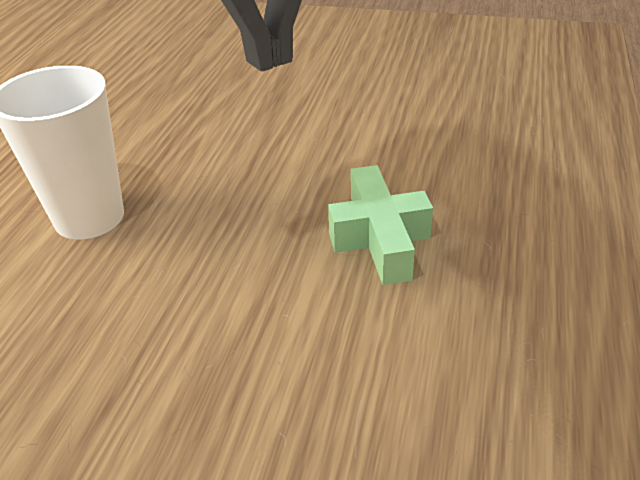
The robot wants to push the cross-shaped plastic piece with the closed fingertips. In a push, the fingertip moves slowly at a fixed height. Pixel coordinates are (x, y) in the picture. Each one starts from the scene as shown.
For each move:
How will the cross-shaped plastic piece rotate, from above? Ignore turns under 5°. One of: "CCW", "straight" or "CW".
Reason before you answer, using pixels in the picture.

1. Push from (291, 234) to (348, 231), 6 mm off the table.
Center of mass: (379, 221)
Looking along the push, its line passes 1 mm left of the center of mass.
That leaves almost no lever to turn it.
Answer: straight

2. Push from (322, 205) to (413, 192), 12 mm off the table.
Center of mass: (379, 221)
Looking along the push, its line passes 33 mm left of the center of mass.
Pushing on the left turns it clockwise.
Answer: CW

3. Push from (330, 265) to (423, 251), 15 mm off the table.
Center of mass: (379, 221)
Looking along the push, its line passes 40 mm right of the center of mass.
Pushing on the right turns it counterclockwise.
Answer: CCW

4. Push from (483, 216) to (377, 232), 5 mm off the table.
Center of mass: (379, 221)
The line of the push goes through the center of mass.
That leaves almost no lever to turn it.
Answer: straight

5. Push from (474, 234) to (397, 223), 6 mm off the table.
Center of mass: (379, 221)
Looking along the push, its line passes 11 mm right of the center of mass.
Pushing on the right turns it counterclockwise.
Answer: CCW

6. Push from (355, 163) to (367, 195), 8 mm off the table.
Center of mass: (379, 221)
Looking along the push, its line passes 1 mm left of the center of mass.
That leaves almost no lever to turn it.
Answer: straight
